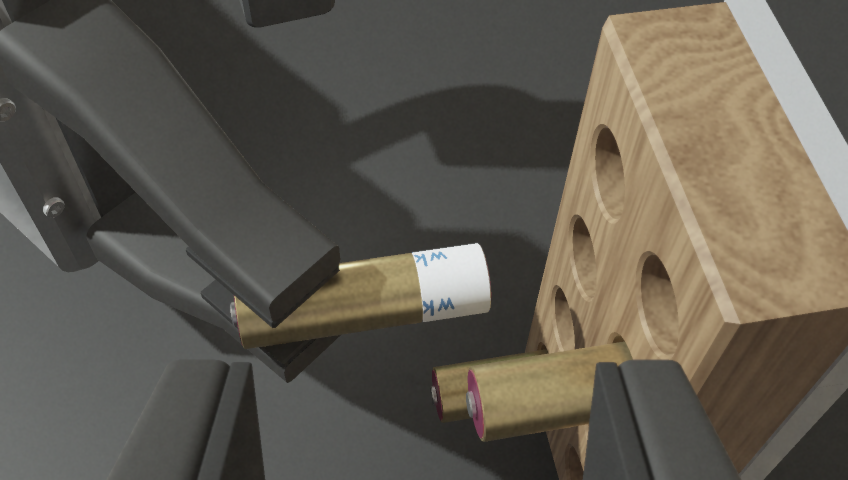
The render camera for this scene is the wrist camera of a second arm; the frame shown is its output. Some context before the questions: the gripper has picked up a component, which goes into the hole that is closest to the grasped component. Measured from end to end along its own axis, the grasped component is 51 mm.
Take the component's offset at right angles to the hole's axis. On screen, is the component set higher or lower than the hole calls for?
lower
